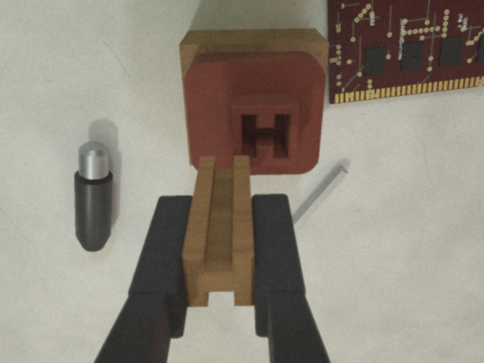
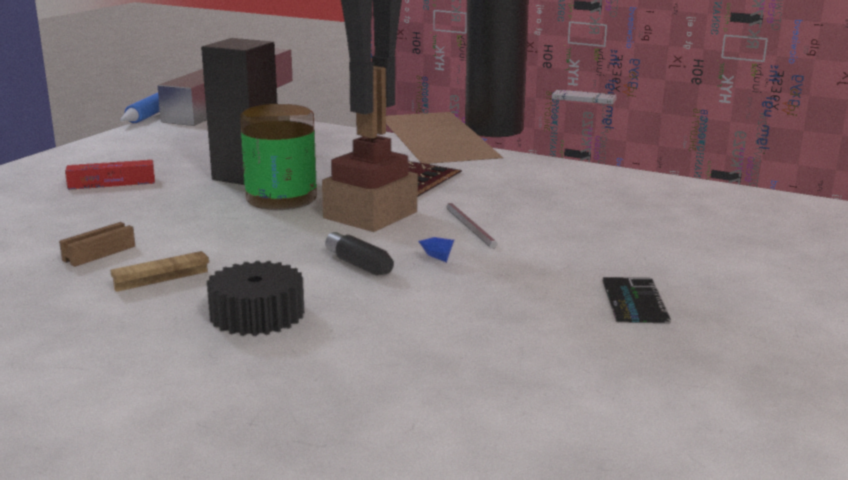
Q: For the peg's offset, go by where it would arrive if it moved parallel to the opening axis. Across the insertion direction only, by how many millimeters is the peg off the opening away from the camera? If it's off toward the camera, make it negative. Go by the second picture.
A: -14.2 mm
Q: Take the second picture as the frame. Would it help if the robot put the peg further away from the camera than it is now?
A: Yes
